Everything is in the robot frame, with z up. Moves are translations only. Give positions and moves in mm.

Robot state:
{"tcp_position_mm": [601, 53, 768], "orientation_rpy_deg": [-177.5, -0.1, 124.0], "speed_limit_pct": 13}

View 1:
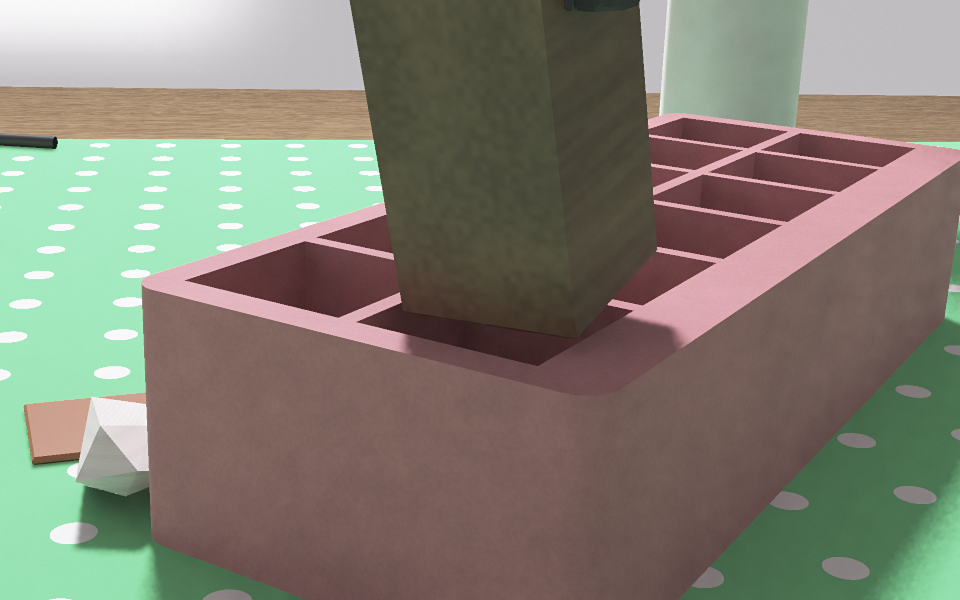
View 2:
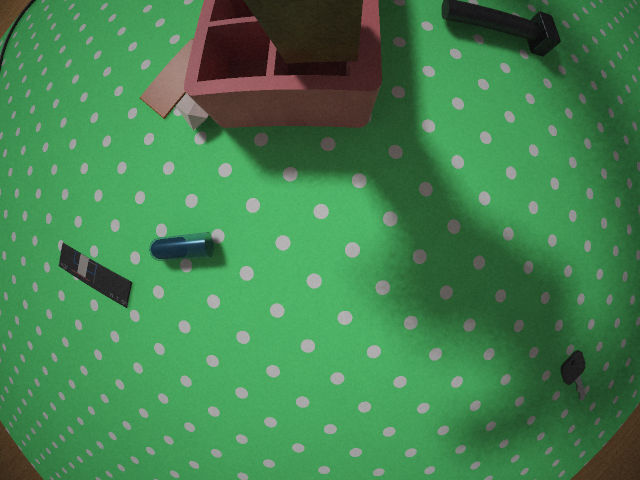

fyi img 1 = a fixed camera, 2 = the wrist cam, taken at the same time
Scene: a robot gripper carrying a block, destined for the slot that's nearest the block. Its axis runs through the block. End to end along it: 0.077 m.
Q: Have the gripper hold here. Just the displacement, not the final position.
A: [0, 0, 0]
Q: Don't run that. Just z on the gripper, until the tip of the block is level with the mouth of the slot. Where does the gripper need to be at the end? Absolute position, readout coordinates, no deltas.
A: [601, 53, 763]
